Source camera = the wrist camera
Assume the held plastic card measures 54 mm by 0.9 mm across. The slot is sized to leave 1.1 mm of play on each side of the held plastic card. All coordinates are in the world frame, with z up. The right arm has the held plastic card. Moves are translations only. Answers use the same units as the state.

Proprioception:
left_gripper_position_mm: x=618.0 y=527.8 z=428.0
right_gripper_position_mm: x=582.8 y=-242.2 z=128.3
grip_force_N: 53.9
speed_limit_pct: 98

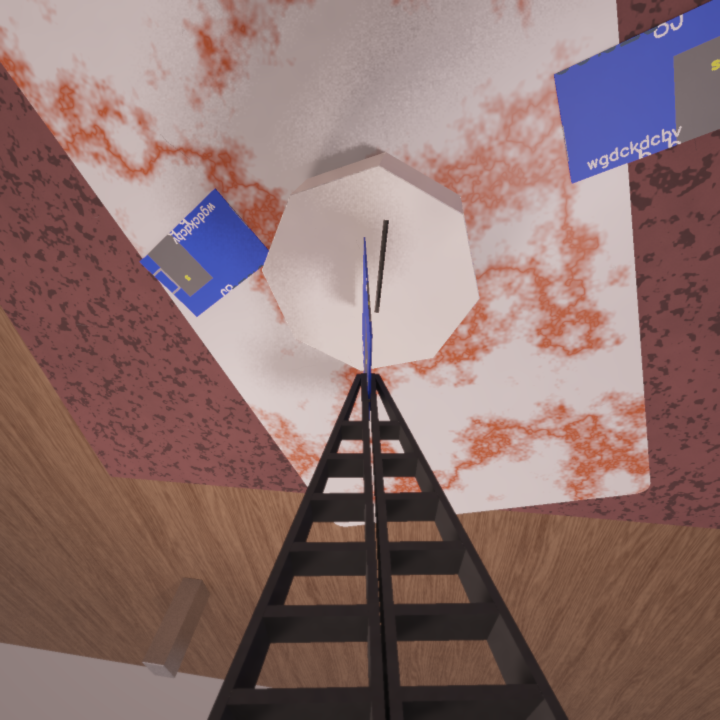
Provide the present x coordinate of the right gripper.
582.8

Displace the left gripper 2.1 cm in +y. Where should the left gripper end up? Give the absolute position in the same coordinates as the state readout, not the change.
x=618.0 y=548.8 z=428.0
